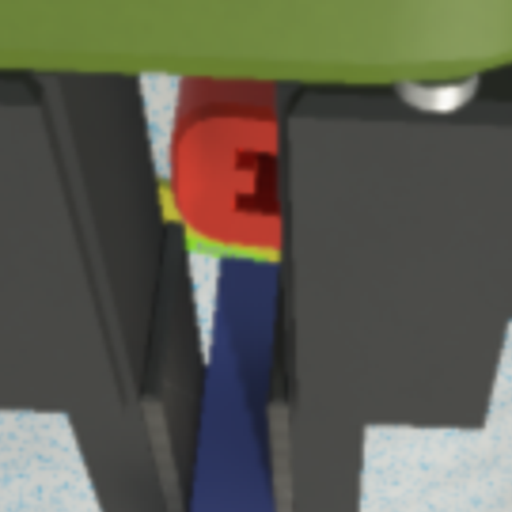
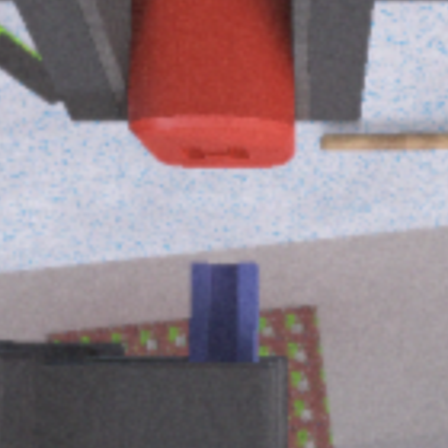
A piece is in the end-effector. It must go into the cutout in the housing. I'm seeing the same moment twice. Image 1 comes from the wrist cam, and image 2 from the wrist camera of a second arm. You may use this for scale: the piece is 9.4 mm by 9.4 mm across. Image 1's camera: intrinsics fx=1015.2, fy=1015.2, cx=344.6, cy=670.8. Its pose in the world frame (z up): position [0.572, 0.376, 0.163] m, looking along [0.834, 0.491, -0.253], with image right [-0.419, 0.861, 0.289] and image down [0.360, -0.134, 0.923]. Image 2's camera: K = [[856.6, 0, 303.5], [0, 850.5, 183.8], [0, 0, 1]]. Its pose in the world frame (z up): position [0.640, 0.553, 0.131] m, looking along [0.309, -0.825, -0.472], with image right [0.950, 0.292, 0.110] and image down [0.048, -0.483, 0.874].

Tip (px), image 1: (255, 286)
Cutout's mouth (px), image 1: (270, 185)
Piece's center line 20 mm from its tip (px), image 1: (244, 410)
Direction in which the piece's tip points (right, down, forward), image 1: [0.03, -0.91, 0.41]
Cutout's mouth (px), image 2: (215, 155)
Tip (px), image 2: (226, 264)
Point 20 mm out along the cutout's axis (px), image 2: (213, 287)
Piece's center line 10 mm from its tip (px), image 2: (225, 331)
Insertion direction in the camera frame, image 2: [0.00, -0.99, 0.15]
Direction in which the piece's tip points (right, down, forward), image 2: [0.00, -0.99, 0.15]
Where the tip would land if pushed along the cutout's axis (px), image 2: (227, 156)
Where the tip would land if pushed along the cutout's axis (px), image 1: (263, 195)
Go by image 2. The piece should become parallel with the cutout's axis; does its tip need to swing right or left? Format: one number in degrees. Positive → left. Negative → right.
0
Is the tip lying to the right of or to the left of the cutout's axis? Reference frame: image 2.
Right
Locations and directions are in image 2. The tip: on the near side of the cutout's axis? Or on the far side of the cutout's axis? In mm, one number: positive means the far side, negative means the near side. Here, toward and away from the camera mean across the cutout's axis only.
0.7
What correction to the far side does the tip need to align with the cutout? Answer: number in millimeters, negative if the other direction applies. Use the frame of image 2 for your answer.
-0.7
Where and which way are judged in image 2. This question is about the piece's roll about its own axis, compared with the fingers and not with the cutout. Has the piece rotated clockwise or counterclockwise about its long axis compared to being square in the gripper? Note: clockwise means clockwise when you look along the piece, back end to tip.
Clockwise
